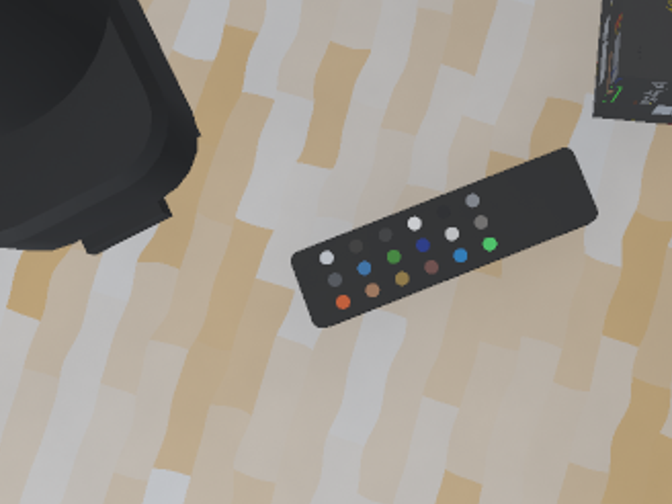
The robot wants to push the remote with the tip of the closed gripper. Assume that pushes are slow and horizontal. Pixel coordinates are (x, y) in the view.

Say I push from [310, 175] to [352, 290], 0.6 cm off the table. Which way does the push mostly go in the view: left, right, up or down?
down

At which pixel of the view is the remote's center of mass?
[445, 237]

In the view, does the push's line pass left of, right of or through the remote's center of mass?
Left of it

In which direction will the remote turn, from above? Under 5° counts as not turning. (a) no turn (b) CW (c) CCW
c
